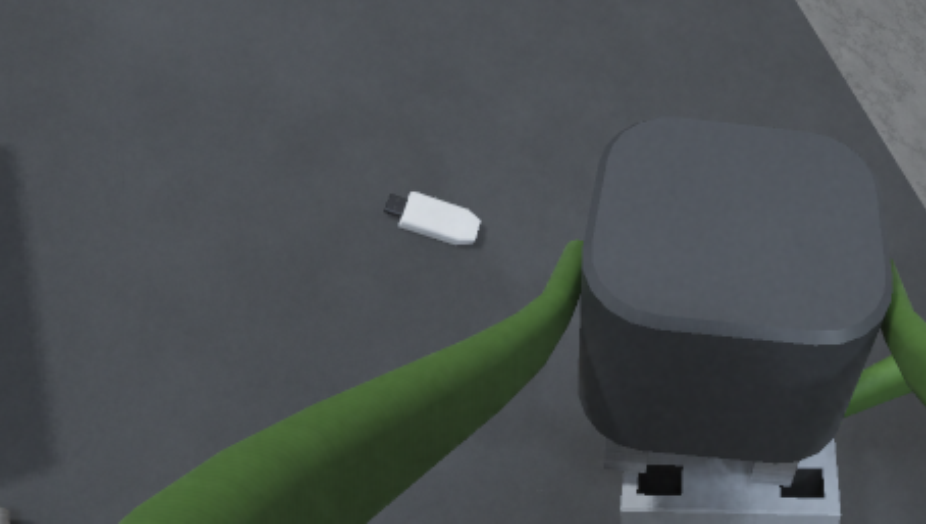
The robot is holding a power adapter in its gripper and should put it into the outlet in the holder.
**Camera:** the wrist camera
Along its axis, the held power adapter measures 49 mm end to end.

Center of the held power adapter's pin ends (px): [701, 407]
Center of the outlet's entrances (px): [731, 422]
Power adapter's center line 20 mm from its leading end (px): [715, 338]
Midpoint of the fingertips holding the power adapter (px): [729, 261]
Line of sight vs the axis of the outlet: 27 degrees
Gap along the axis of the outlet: 4 mm
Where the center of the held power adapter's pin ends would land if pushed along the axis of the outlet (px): [701, 419]
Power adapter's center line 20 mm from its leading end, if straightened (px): [703, 338]
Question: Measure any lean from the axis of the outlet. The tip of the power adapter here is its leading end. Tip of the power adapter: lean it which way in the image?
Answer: Right
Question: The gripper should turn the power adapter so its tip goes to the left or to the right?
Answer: So the tip goes to the right.
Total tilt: 5 degrees
